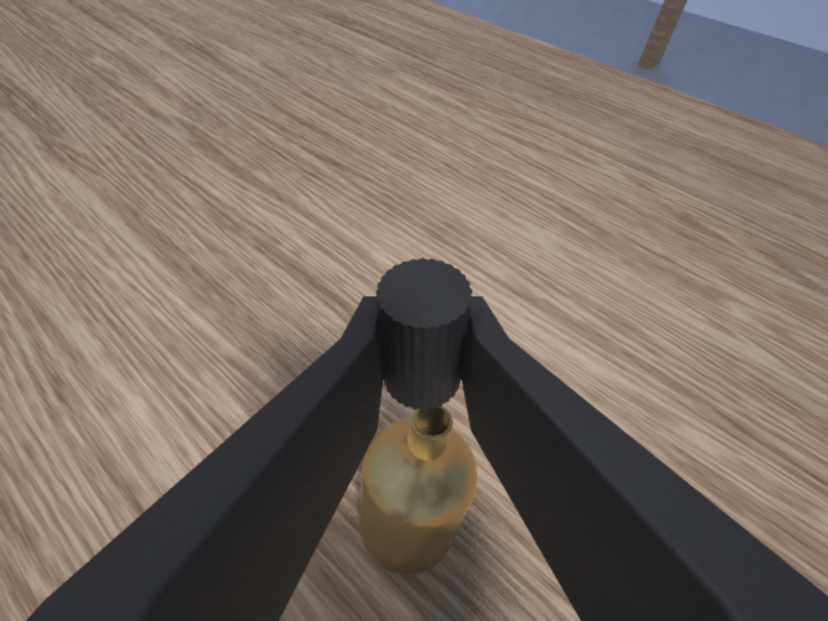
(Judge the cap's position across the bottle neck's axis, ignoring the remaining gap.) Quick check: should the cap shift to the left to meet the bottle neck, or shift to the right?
It should shift to the right.
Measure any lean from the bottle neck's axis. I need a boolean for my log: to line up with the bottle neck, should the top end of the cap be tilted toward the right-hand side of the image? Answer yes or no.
yes
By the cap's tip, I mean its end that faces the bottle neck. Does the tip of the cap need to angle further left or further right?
Further left
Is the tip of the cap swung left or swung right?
It's swung right.
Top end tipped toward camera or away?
toward
